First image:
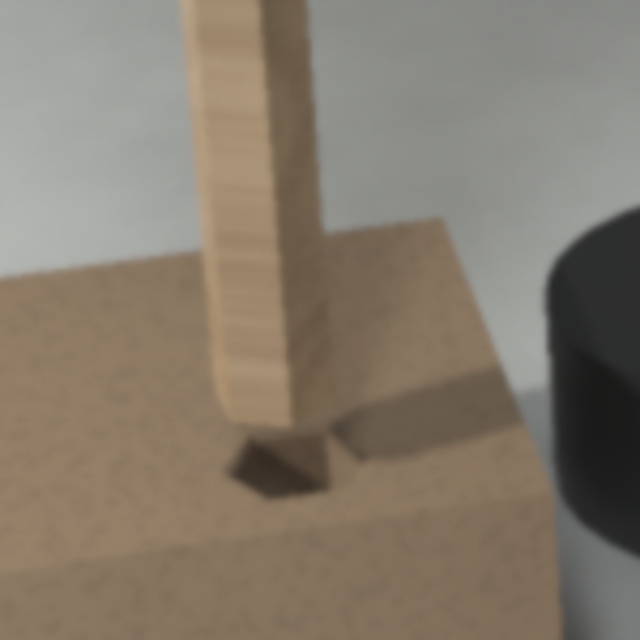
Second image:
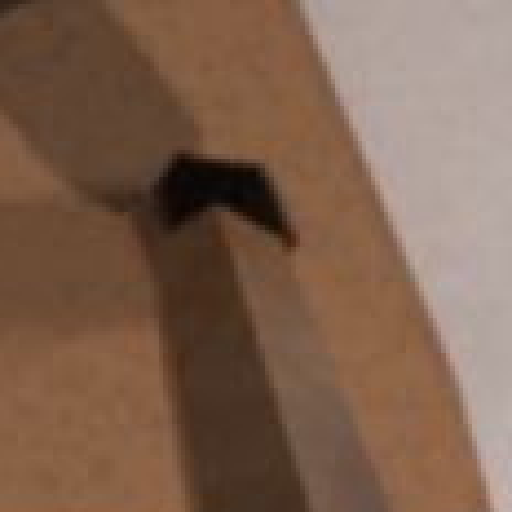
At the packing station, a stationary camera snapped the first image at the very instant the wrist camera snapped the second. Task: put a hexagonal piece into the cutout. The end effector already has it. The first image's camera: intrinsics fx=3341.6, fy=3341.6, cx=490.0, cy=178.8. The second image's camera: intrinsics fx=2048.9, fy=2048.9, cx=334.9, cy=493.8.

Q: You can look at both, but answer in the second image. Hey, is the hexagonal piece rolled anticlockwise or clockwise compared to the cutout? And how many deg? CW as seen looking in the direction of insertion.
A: 22° clockwise
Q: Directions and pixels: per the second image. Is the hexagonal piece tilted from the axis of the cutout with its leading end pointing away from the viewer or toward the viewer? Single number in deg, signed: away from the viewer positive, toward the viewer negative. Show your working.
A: Leading end at (217, 276)
30 mm back along its center line: (253, 406)
If it were straight, that would be at (214, 427)
The difference has a component of 20.5 px toward the viewer
At about 14.54 px/mm, that's 20.5 / 14.54 = 1.4 mm
Its rear end leans asin(1.4 / 30) = 3° that way, so its leading end points away from the viewer
Answer: 3
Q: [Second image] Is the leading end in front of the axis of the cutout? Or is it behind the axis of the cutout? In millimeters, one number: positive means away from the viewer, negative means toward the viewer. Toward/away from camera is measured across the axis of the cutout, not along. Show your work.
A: The second image: leading end at (217, 276), cutout at (210, 230)
The first image: leading end at (275, 397), cutout at (298, 461)
Let g be the gap along the axis, d the offset away from the second image's camera, and s the offset to the right in the second image
s ≈ 0.6 mm
In the second image it looks 3.5 mm out along the axis: 0.3 g + 0.95 d - 0.01 s = 3.5
In the first image it looks 6.1 mm out along the axis: 0.86 g + 0.18 d - 0.47 s = 6.1
Solving: g = 7.1 mm, d = 1.4 mm
Answer: 1.4
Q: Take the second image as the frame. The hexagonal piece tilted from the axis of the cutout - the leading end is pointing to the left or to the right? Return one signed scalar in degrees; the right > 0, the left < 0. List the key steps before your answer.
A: Leading end at (217, 276)
30 mm back along its center line: (253, 406)
If it were straight, that would be at (214, 427)
The difference has a component of 38.5 px to the right
At about 15.73 px/mm, that's 38.5 / 15.73 = 2.4 mm
Its rear end leans asin(2.4 / 30) = 5° that way, so its leading end points to the left
Answer: -5
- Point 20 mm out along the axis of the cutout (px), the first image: (280, 271)
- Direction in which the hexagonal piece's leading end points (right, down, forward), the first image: [0.03, 0.86, 0.52]
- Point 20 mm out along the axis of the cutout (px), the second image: (208, 315)
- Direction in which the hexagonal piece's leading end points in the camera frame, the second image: [-0.13, -0.37, 0.92]
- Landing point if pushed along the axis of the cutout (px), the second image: (218, 248)
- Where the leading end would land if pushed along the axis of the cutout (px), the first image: (281, 463)
